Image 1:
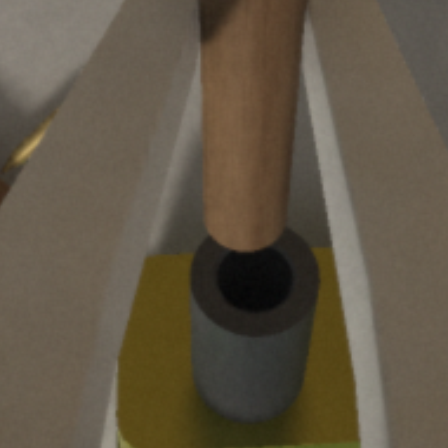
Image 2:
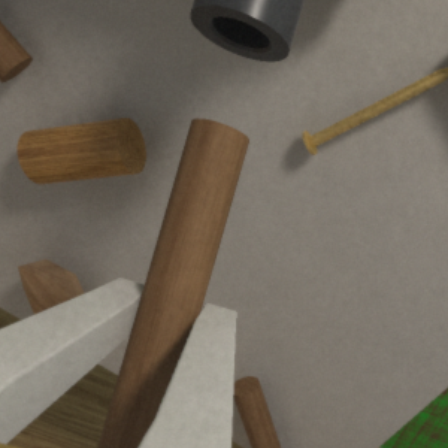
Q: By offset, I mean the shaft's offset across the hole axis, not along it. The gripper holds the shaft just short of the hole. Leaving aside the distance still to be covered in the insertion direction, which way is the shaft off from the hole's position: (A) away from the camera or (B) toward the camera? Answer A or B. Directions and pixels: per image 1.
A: B
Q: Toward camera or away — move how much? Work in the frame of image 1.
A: 3 mm away from the camera.
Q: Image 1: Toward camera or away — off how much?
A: 3 mm toward the camera.
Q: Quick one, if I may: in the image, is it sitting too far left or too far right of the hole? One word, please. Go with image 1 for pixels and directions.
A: left
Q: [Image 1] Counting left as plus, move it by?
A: -3 mm
